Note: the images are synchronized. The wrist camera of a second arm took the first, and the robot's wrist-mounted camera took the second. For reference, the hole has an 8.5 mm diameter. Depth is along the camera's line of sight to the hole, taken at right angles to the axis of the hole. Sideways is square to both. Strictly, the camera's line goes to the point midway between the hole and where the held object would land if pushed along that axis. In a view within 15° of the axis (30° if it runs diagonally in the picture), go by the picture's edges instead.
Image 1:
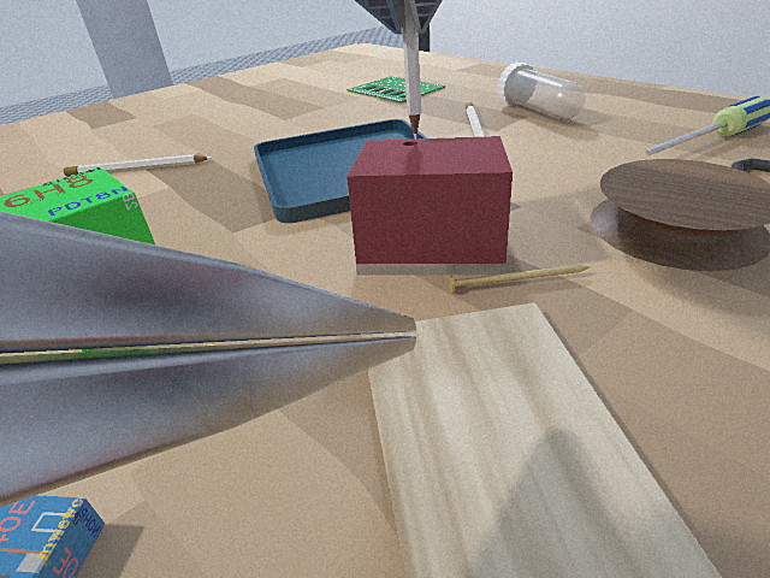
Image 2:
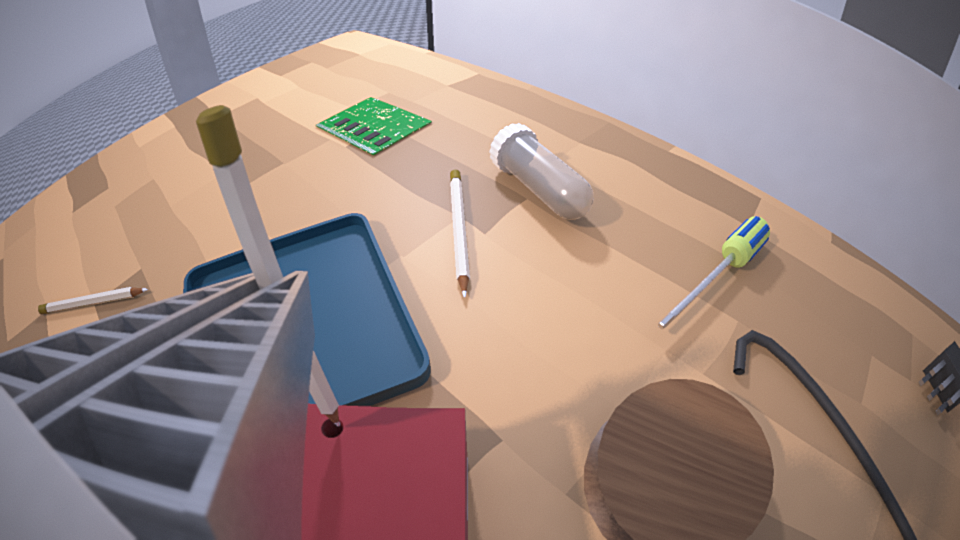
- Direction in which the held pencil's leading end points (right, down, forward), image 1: [0.08, 0.87, 0.49]
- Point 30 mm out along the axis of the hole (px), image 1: (408, 83)
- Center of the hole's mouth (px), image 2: (332, 427)
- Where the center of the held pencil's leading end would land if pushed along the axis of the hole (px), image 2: (339, 427)
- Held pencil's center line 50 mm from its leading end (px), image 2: (292, 331)
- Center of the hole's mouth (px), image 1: (410, 143)

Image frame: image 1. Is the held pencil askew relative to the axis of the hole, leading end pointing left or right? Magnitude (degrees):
Right, 1°

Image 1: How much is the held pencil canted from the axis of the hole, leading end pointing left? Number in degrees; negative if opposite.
-1
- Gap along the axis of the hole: 2.1 mm
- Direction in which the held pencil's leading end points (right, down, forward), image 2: [0.02, 0.75, 0.66]
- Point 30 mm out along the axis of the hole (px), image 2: (308, 381)

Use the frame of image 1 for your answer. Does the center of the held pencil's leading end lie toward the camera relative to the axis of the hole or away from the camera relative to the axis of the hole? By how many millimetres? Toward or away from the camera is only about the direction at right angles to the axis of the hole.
0.0 mm

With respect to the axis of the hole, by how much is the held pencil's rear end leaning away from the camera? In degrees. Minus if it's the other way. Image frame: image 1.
2

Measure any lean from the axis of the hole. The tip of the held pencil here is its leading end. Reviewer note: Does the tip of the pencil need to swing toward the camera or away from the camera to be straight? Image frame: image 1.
The tip needs to swing 2° away from the camera.
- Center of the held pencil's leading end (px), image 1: (415, 139)

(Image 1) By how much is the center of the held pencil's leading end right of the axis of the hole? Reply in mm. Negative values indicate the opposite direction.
2.8
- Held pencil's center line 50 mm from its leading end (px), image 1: (410, 33)

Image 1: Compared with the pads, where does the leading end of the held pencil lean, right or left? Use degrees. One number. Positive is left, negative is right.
-1
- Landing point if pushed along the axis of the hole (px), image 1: (415, 143)
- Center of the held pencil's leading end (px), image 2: (338, 425)
